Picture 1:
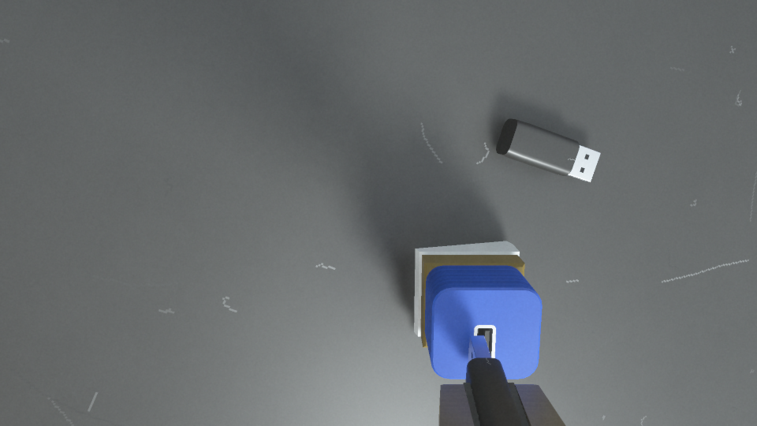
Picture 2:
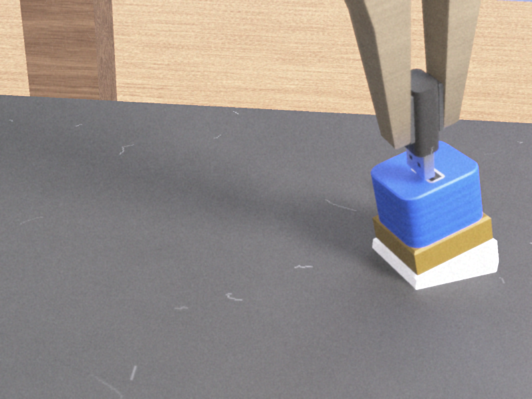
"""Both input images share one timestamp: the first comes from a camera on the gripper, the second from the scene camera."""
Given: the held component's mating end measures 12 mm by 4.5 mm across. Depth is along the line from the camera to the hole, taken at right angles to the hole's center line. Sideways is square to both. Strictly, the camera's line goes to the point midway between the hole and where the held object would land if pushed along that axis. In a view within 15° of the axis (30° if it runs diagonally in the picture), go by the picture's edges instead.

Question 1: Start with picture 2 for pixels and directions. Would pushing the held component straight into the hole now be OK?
Not yet. Swing the held component's rear end 5 degrees left and 8 degrees to the far side, pivoting on its tip. Shift the held component 2.5 mm right and 1.9 mm to the far side. Then push it straight in.
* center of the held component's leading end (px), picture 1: (475, 351)
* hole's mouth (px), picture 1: (484, 346)
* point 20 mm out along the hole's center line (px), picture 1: (498, 378)
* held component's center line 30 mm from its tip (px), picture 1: (495, 422)
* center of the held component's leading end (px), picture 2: (420, 170)
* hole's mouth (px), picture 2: (427, 172)
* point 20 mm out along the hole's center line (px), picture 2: (421, 126)
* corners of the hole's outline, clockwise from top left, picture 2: (413, 168), (423, 163), (442, 176), (431, 181)
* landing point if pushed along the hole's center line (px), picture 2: (421, 176)
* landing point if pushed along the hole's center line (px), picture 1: (474, 347)

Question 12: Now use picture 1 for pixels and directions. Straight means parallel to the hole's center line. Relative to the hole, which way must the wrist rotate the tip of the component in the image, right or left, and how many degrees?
Left, 4 degrees
